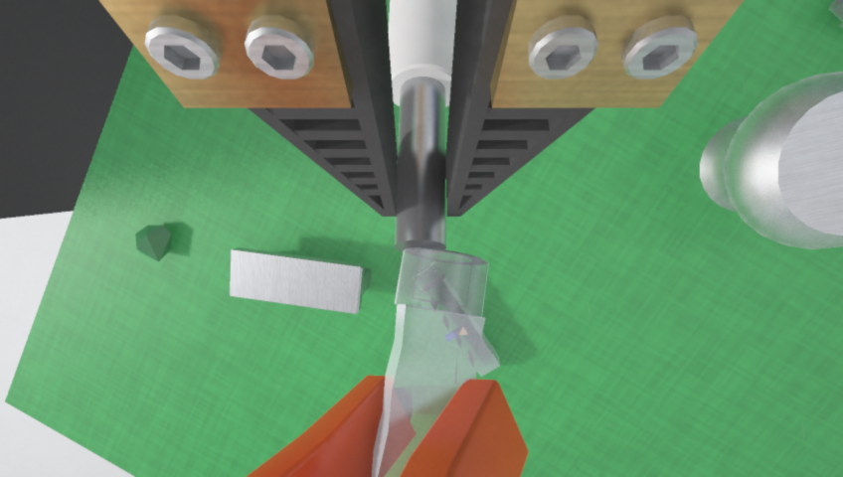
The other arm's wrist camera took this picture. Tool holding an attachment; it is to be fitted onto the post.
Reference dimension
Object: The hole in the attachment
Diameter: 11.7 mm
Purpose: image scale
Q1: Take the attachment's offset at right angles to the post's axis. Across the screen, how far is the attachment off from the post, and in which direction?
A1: 5.5 mm to the right
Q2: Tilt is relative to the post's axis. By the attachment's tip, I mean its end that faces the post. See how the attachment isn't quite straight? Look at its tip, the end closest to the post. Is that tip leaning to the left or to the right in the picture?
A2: Right
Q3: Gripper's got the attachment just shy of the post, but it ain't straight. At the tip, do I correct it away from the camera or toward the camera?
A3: Away
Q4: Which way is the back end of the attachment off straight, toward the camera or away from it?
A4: Away from the camera, by 7°.
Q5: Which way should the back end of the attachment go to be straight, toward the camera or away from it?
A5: Toward the camera, by 7°.
